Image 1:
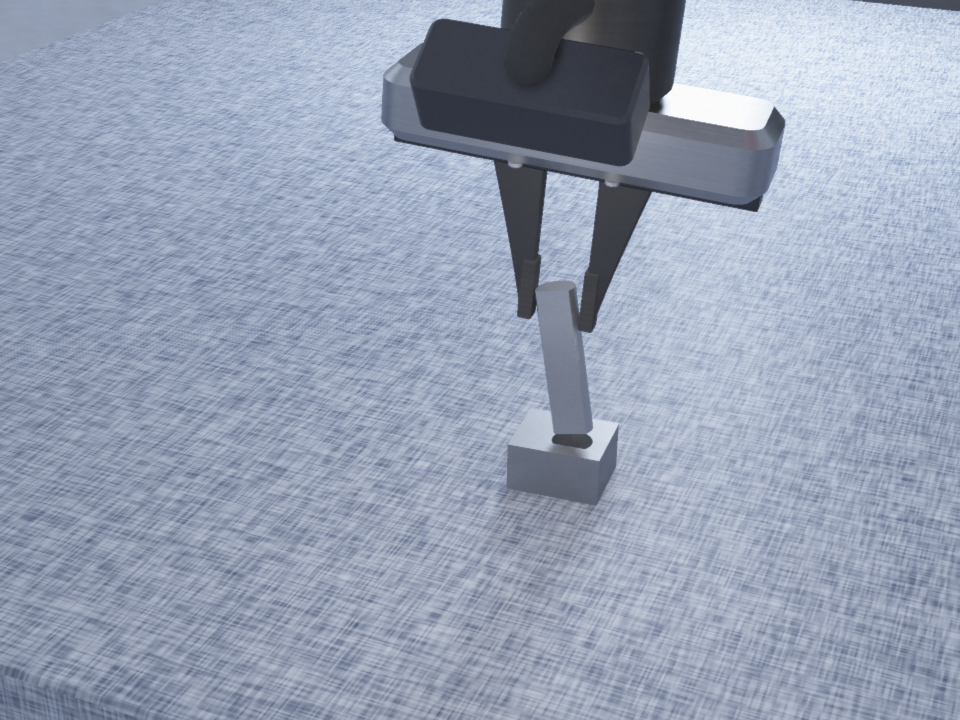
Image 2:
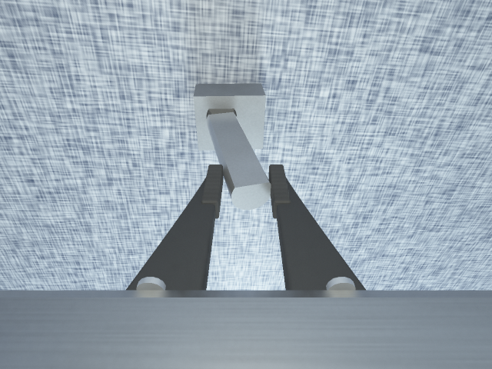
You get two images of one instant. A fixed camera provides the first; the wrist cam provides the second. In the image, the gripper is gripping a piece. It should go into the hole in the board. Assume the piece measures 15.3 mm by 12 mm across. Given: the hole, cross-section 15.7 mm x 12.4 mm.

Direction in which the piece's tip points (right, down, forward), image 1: [0.14, 0.93, 0.34]
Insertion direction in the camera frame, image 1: [-0.01, 0.89, 0.46]
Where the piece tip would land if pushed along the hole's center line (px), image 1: [572, 440]
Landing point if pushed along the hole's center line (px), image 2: [221, 117]
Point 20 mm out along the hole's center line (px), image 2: [222, 134]

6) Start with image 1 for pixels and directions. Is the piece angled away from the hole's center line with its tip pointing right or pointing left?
Right
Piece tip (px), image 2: [221, 121]
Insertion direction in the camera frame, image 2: [-0.08, -0.58, 0.81]

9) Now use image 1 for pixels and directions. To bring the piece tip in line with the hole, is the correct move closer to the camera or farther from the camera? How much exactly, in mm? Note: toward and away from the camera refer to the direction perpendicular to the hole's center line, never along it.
0.0 mm
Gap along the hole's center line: 5.1 mm
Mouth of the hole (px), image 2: [221, 117]
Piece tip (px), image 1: [573, 429]
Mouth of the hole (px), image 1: [572, 440]

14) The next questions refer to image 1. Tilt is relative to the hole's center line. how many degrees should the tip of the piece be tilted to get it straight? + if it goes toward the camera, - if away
-6°
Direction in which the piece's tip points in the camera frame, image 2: [-0.25, -0.62, 0.74]

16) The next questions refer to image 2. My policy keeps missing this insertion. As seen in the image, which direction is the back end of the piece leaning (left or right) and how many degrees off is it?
Right, 11 degrees

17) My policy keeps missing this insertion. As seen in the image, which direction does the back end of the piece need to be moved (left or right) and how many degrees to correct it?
Left, 11 degrees
